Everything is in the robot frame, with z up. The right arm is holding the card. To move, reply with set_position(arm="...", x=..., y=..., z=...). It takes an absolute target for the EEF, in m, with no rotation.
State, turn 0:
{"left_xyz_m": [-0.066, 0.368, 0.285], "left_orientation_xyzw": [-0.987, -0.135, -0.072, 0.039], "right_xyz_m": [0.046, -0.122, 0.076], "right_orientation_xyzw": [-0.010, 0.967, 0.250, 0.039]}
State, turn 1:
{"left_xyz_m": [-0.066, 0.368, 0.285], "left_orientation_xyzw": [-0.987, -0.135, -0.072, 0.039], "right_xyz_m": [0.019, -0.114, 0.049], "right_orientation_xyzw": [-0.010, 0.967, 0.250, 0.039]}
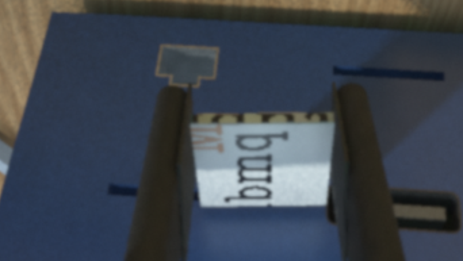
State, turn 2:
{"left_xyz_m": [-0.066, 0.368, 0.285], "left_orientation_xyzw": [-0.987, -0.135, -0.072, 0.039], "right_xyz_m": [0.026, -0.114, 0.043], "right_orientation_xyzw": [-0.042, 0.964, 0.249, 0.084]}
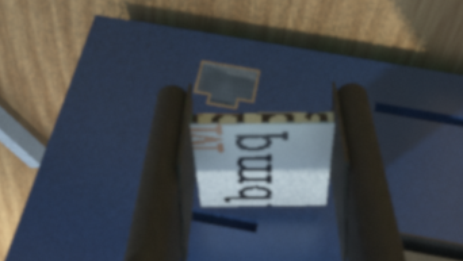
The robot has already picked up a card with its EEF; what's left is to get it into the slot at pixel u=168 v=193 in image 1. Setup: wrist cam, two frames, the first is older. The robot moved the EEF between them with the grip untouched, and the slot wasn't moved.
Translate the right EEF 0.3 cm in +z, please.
set_position(arm="right", x=0.026, y=-0.114, z=0.046)
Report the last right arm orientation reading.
[-0.042, 0.964, 0.249, 0.084]
